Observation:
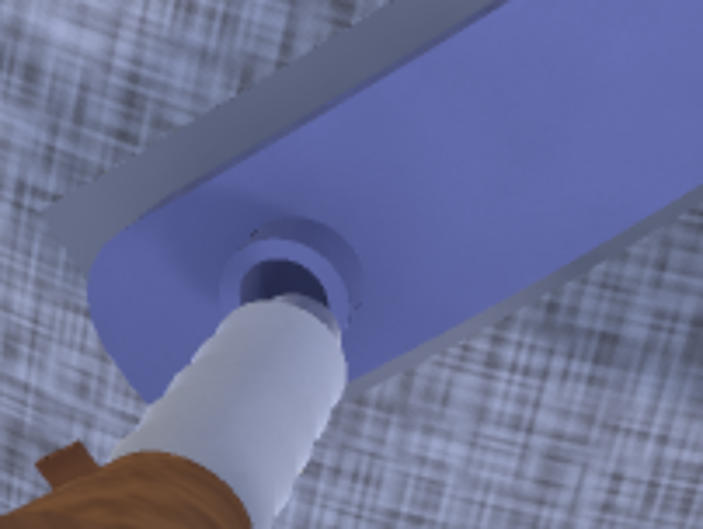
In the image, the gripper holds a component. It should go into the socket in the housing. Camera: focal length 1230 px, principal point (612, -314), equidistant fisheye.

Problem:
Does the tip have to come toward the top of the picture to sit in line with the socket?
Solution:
no
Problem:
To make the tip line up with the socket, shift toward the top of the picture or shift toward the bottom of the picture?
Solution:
down
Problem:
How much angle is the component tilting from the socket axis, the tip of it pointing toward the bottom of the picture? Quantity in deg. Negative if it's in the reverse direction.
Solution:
0
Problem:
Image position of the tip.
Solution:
(299, 332)
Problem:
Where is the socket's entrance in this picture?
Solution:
(283, 301)
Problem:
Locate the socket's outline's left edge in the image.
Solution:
(239, 297)
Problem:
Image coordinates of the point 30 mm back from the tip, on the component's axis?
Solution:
(194, 489)
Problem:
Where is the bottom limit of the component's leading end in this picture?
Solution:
(301, 371)
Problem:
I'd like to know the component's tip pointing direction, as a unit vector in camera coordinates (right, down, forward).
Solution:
[0.00, 0.13, 0.99]
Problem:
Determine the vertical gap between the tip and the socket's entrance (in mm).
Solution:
9 mm
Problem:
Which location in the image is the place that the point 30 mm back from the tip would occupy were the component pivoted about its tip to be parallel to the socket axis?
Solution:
(194, 489)
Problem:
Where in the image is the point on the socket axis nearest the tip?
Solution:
(257, 336)
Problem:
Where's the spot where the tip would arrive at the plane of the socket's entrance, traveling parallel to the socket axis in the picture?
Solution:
(322, 296)
